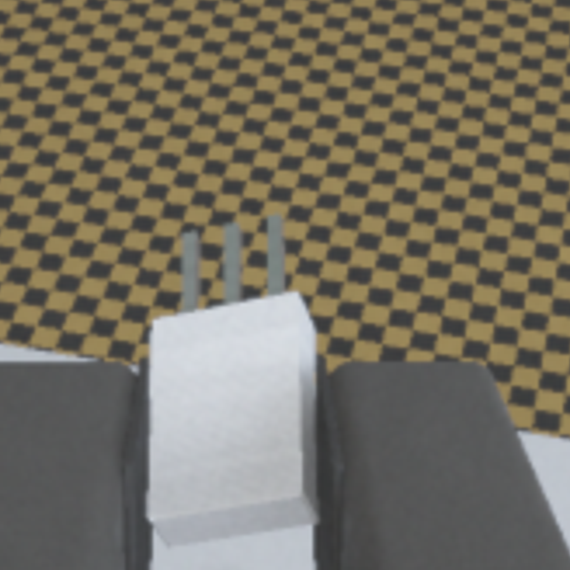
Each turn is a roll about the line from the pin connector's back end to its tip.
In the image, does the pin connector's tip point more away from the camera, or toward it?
away

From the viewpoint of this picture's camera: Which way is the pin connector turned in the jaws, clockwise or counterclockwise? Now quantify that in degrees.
counterclockwise, 18°
